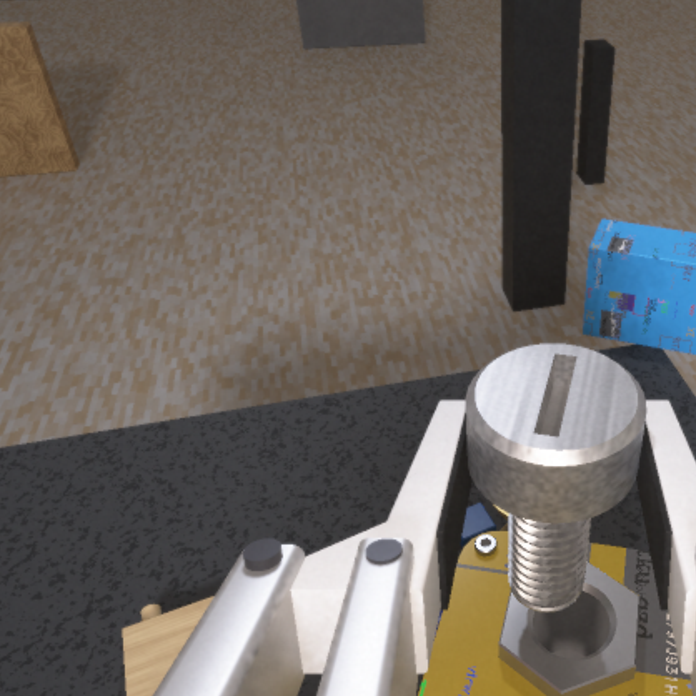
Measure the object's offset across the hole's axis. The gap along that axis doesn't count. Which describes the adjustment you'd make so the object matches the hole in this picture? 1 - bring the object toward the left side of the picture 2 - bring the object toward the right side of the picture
2
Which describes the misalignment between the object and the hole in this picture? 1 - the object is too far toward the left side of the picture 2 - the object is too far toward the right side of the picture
1
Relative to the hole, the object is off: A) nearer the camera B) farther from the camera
B
